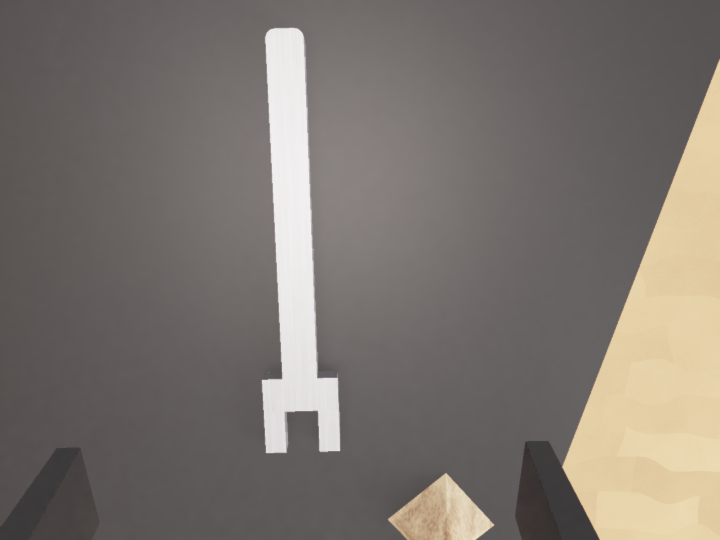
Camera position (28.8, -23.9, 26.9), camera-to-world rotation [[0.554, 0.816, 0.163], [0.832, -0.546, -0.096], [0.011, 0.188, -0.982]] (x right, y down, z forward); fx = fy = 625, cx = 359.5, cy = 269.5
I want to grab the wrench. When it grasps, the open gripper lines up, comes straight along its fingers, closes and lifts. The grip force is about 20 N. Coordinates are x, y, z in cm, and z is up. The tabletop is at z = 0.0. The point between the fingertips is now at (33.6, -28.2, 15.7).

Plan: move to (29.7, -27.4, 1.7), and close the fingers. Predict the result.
The fingers miss it, and close on air.

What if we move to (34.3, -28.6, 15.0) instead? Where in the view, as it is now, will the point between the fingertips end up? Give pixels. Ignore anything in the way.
(311, 500)

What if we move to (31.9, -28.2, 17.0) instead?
(244, 451)

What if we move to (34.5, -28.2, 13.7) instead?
(334, 468)

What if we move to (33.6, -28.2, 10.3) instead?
(320, 383)

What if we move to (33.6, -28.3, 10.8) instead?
(315, 392)

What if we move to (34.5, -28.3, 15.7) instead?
(328, 518)

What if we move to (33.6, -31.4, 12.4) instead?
(211, 480)
